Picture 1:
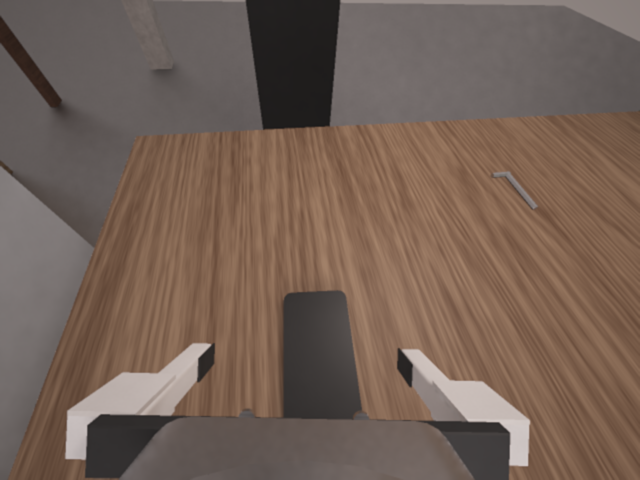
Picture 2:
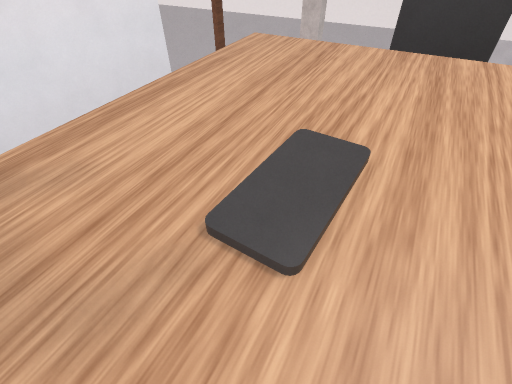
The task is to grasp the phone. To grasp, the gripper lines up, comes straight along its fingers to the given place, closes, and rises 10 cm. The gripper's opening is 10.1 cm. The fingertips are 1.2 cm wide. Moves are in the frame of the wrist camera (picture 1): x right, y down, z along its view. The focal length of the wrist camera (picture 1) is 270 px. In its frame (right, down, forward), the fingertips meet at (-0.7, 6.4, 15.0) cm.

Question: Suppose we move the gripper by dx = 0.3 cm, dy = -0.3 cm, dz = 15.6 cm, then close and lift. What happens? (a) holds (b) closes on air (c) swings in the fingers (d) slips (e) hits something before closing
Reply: a

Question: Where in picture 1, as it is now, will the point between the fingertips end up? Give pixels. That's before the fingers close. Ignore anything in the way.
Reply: (315, 294)

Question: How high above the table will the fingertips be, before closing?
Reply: 0.9 cm
